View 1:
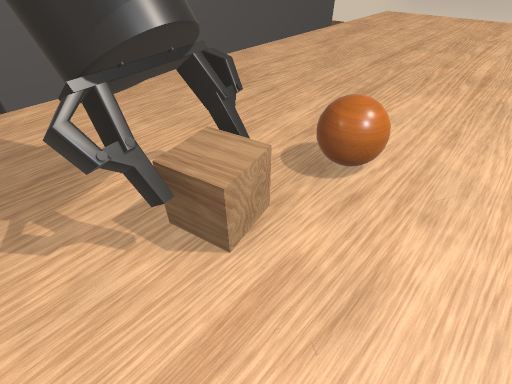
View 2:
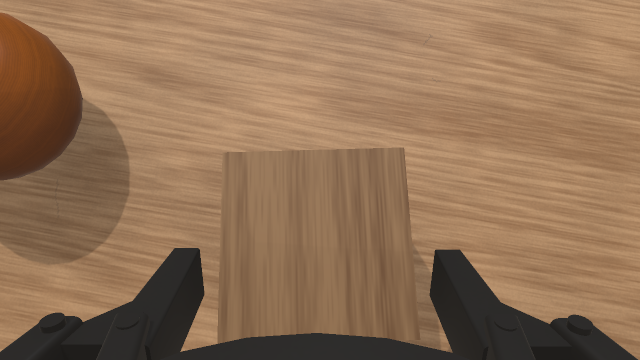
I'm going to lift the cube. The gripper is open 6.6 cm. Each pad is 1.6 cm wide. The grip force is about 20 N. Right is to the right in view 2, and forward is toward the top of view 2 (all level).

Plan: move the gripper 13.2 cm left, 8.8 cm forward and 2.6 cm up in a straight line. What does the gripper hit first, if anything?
The cube
